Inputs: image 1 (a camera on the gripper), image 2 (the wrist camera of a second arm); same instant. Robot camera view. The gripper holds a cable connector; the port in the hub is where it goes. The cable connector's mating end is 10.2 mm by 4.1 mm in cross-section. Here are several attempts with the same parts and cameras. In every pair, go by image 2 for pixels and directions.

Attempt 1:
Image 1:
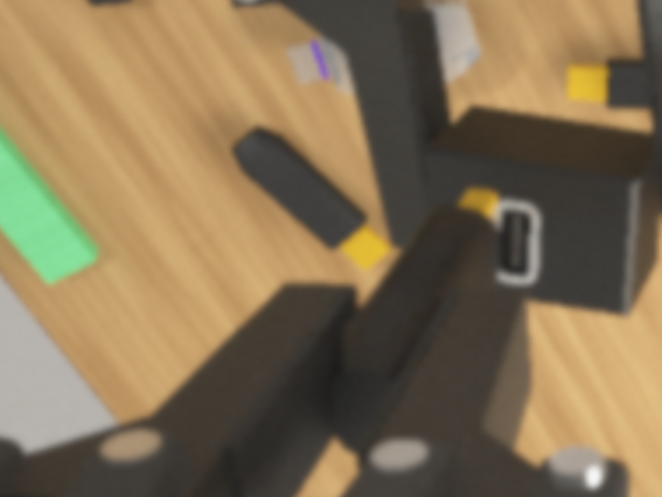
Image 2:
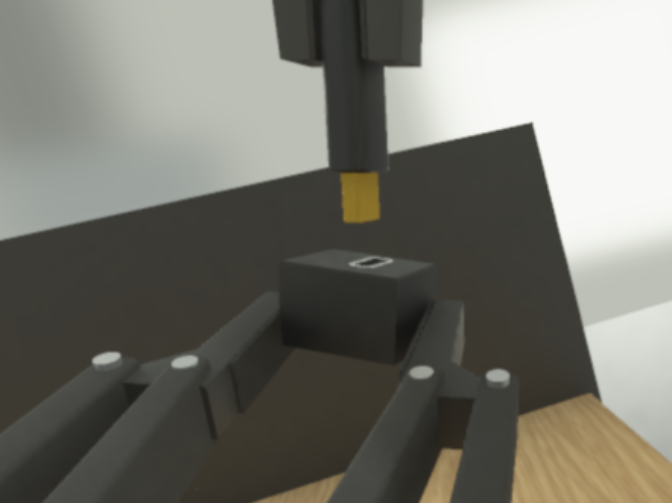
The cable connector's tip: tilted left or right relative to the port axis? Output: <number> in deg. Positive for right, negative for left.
+4
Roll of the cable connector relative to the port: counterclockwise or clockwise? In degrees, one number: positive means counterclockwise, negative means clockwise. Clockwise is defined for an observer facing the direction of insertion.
+1
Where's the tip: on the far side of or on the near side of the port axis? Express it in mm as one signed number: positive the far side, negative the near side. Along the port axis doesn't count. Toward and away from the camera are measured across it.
-6.9
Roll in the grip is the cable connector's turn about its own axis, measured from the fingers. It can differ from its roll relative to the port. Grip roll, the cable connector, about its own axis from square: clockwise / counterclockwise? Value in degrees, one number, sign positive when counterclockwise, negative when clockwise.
-4
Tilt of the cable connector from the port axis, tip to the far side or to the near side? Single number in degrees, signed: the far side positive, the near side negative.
-2
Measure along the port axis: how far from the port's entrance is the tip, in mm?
11.2 mm

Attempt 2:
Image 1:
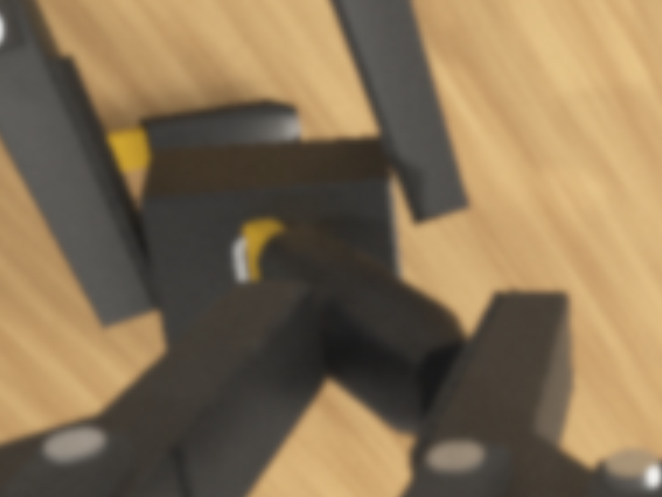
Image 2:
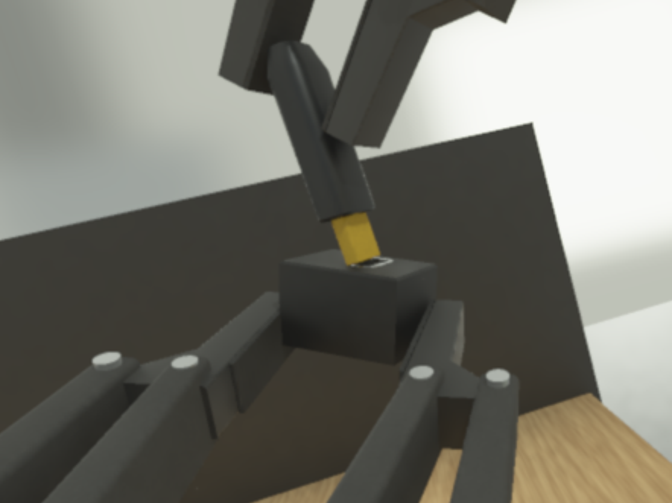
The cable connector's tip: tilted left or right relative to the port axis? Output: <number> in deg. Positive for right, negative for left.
+20
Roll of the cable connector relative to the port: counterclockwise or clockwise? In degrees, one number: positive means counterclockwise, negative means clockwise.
0
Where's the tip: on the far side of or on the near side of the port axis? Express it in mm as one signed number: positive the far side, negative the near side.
-2.9
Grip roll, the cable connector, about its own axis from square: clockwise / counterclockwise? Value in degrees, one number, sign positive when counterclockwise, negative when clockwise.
+2
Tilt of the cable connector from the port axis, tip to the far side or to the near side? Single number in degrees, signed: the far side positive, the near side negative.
-9
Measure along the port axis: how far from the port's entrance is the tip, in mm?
1.0 mm

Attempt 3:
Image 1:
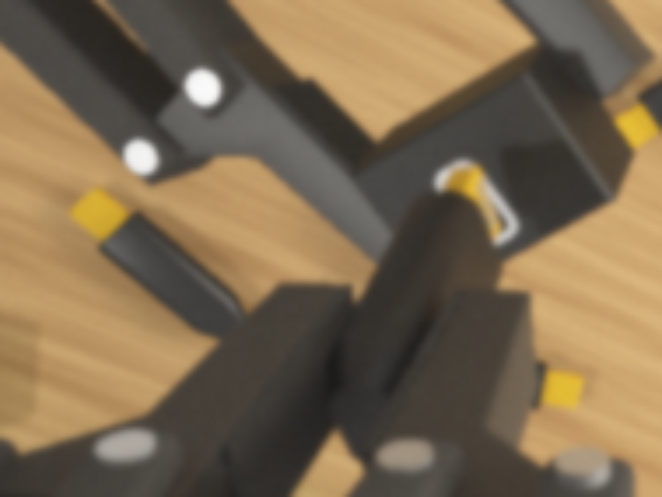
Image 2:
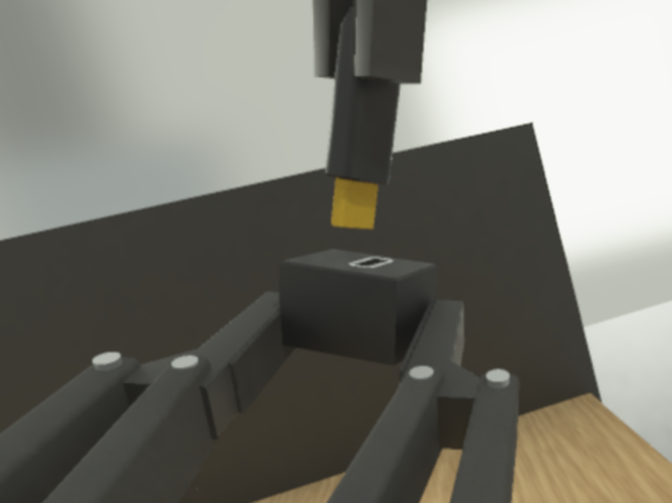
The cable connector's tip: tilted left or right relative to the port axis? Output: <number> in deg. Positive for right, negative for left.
-5
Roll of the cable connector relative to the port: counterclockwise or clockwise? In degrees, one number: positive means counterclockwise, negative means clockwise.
-19
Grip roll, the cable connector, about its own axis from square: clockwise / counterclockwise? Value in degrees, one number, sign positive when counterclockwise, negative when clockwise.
+13
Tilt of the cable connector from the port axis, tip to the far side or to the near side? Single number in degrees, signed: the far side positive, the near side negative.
-4
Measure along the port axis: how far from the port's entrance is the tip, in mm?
8.5 mm
